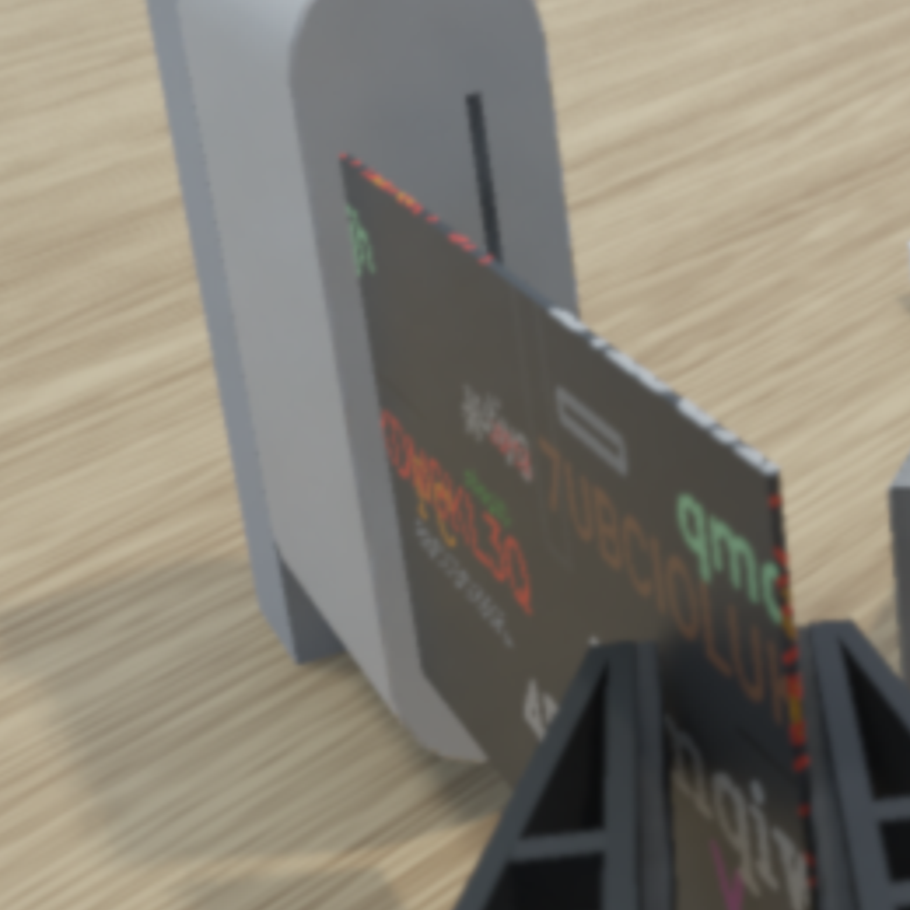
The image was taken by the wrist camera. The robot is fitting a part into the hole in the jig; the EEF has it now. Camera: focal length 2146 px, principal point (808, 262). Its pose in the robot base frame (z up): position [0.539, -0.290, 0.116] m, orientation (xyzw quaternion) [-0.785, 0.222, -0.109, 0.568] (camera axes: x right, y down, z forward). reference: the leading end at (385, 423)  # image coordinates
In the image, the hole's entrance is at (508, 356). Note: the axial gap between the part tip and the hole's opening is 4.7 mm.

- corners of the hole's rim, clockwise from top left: (465, 102), (481, 99), (548, 590), (534, 594)
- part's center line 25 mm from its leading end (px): (475, 516)
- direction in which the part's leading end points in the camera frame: [-0.47, -0.26, 0.84]
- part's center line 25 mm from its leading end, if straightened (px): (475, 516)
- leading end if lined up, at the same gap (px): (525, 370)
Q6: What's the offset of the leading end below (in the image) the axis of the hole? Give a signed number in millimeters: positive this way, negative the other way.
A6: 3
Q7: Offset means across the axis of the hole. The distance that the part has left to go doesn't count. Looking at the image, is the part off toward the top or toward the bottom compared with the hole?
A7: It's off toward the bottom of the image.
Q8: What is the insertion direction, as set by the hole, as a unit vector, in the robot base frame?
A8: [0.00, 1.00, 0.00]
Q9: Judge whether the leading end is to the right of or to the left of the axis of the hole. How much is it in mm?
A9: 14 mm left
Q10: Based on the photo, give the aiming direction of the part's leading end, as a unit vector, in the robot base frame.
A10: [0.00, 1.00, 0.00]
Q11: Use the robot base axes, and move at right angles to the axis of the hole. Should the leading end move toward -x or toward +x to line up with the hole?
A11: +x
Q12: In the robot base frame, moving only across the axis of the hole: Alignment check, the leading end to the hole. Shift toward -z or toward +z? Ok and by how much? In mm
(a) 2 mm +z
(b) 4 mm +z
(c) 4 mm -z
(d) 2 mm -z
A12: a
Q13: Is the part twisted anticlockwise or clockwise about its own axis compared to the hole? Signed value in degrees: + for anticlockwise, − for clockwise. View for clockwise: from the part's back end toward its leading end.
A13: 0
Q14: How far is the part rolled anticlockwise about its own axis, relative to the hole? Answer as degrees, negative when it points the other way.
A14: 0
